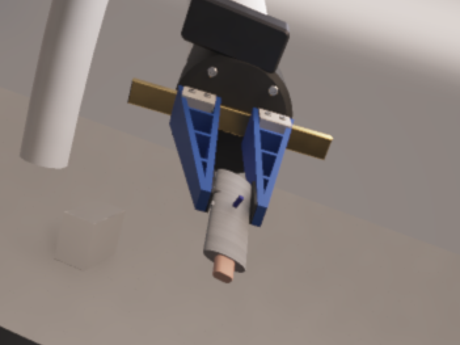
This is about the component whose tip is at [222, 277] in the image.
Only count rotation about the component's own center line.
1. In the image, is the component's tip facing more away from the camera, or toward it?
toward

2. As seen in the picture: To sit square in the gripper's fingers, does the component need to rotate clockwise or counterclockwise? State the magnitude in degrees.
counterclockwise, 16 deg
